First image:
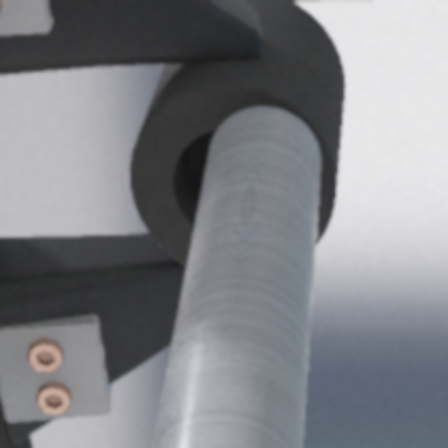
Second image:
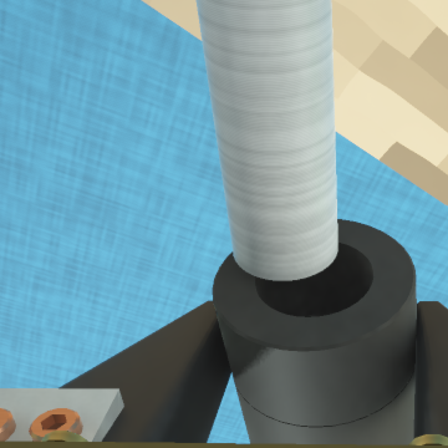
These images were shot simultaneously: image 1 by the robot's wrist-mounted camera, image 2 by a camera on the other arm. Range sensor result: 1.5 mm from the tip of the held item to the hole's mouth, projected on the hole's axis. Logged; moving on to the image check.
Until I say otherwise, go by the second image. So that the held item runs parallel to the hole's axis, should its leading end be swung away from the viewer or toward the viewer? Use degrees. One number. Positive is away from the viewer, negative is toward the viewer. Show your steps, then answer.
If it were straight, the held item would be seen about 53° from end-on
It's seen about 53° from end-on
Its back end leans 53 - 53 = 0°
Final answer: 0

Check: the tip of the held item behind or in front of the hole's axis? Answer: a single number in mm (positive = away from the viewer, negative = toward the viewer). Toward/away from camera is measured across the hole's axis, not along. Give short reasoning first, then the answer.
The second image: leading end at [285, 247], hole at [314, 276]
The first image: leading end at [265, 160], hole at [233, 187]
Let g be the gap along the axis, d the offset away from the second image's camera, and s the offset to the right in the second image
s ≈ -3.5 mm
In the second image it looks 4.8 mm out along the axis: 0.77 g + 0.64 d + 0.01 s = 4.8
In the first image it looks 3.5 mm across the axis (right is positive): 0.88 d + 0.47 s = 3.5
Solving: g = 1.4 mm, d = 5.8 mm
Final answer: 5.8

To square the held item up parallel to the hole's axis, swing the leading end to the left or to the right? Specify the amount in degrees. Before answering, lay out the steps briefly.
Leading end at [285, 247]
30 mm back along its center line: [269, 50]
If it were straight, that would be at [254, 52]
The difference has a component of 14.5 px to the right
At about 8.25 px/mm, that's 14.5 / 8.25 = 1.8 mm
Its back end leans asin(1.8 / 30) = 3° that way, so its leading end points to the left
Final answer: 3 degrees right
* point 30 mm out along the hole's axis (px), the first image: [209, 292]
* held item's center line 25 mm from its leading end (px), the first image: [253, 255]
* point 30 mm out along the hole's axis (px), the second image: [289, 82]
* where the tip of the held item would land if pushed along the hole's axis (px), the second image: [287, 255]
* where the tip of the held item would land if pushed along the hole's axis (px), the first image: [266, 156]

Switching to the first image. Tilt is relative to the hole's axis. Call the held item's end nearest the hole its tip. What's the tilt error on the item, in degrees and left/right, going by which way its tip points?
2° left

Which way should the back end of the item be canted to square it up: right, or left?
It should be canted left.

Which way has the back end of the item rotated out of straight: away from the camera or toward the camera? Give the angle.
Away from the camera, 3°
